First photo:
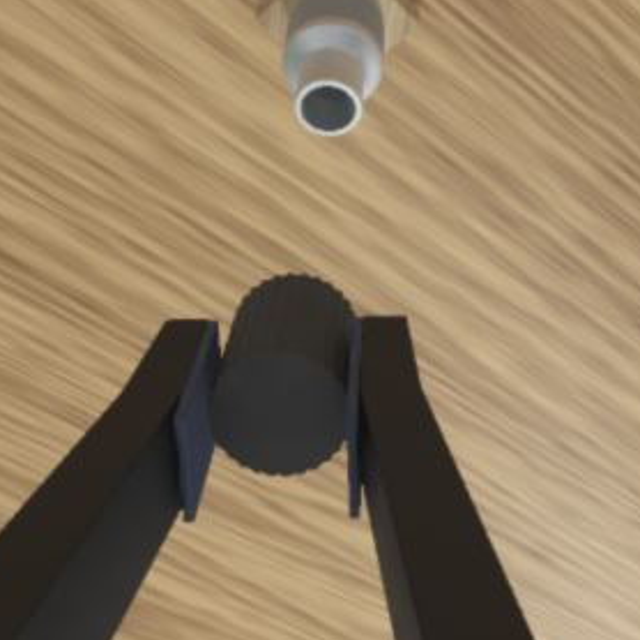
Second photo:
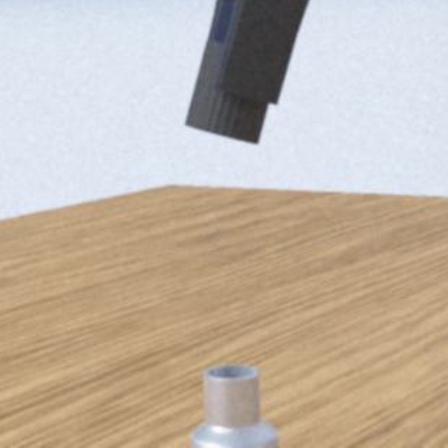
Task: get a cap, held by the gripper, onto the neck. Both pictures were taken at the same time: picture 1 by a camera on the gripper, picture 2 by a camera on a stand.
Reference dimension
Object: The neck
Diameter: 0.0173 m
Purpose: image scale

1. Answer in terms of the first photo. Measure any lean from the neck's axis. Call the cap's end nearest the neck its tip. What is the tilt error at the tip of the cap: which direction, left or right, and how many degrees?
Right, 2°
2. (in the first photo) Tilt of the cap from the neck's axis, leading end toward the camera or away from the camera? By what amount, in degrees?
Away, 17°
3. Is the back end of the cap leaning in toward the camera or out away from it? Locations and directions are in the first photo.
toward
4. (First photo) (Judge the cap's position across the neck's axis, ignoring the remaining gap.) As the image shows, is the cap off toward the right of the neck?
No
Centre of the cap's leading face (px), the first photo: [295, 329]
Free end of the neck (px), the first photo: [328, 109]
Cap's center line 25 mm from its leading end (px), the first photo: [281, 408]
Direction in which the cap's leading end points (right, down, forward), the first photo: [-0.02, -0.29, 0.96]
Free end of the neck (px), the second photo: [231, 371]
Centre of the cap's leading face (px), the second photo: [221, 134]
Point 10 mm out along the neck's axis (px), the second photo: [230, 339]
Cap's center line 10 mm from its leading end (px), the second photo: [229, 103]
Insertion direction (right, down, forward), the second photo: [0.04, 1.00, 0.05]
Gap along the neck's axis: 7.34 cm
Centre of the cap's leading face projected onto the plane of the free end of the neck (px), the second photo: [231, 370]
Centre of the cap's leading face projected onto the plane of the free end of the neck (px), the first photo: [321, 108]
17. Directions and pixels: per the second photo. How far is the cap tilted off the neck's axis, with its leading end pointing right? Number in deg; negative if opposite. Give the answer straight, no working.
-17
